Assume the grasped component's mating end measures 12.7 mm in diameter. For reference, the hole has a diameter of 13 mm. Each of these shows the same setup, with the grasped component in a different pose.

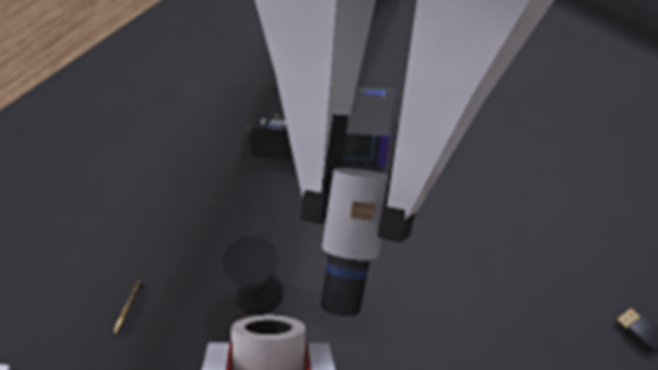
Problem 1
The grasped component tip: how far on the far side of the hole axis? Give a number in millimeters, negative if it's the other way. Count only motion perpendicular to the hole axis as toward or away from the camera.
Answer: +15.9
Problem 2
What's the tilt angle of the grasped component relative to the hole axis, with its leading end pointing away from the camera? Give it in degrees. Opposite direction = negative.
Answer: +4

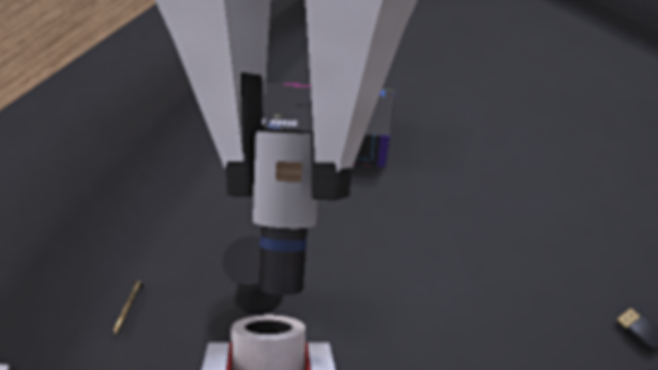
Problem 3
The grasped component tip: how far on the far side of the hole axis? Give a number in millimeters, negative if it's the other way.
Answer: -0.4
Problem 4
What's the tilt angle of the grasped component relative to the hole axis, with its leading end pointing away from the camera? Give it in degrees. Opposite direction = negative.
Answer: 0

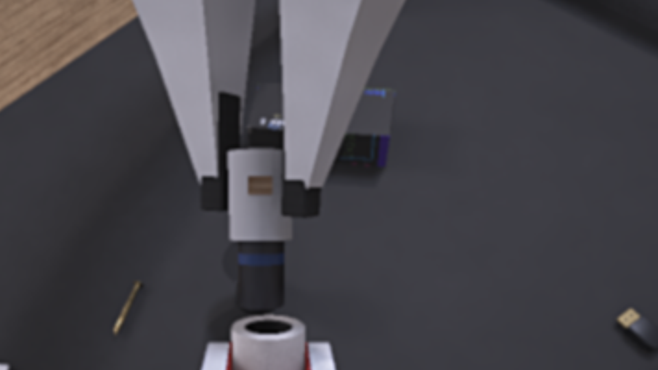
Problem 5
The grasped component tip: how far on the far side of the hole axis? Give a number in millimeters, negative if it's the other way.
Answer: -2.3
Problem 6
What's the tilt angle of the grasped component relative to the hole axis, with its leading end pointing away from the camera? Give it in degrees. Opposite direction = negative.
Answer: -7

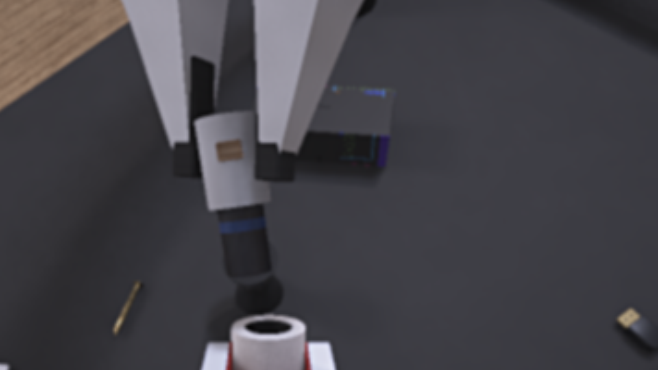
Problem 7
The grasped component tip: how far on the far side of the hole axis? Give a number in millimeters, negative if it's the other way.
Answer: +0.2
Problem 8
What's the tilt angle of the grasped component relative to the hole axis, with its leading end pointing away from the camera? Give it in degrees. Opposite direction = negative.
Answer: -6
